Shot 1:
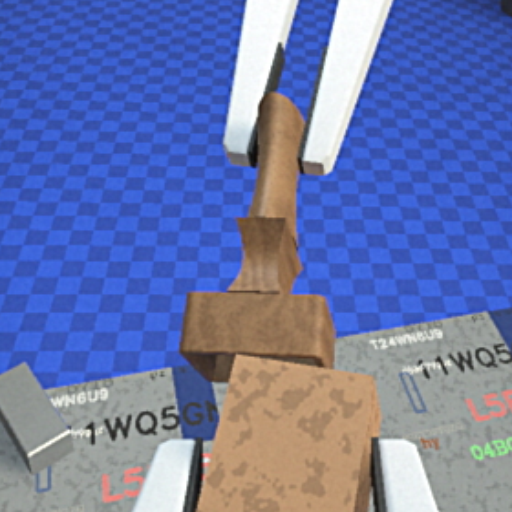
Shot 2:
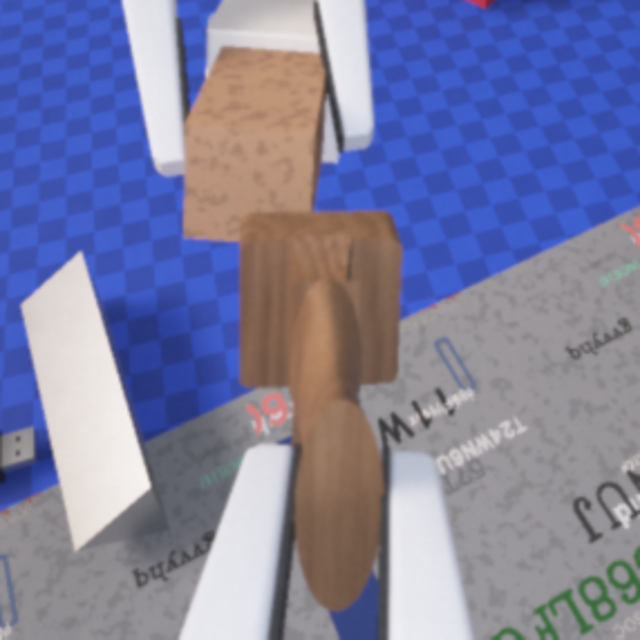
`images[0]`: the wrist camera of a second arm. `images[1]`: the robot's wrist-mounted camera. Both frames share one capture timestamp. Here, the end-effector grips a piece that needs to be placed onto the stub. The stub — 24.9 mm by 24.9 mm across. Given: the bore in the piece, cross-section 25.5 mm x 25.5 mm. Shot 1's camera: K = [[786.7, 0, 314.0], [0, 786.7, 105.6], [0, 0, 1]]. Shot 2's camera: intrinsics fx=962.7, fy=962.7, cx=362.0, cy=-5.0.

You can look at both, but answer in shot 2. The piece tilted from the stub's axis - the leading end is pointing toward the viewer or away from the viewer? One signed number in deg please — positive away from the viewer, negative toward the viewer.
+6
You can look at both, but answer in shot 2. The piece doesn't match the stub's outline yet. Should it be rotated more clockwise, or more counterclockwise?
It should be rotated more clockwise.
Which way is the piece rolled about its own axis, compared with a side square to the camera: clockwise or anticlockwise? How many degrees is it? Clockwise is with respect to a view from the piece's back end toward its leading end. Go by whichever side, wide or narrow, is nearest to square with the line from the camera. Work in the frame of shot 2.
6° clockwise
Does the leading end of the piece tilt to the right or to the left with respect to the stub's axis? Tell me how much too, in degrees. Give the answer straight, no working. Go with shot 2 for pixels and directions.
6° left
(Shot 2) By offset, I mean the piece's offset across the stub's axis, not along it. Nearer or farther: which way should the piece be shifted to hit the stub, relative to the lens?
Nearer
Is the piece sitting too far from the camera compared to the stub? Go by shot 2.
Yes
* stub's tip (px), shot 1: (312, 386)
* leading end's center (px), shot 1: (259, 370)
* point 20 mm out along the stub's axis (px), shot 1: (331, 287)
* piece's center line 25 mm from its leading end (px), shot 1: (270, 258)
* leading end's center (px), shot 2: (316, 280)
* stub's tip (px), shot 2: (247, 187)
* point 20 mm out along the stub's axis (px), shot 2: (231, 244)
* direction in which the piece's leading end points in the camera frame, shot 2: [-0.10, -0.23, 0.97]
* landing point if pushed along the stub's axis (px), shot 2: (319, 262)
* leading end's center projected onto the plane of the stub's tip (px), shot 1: (253, 398)
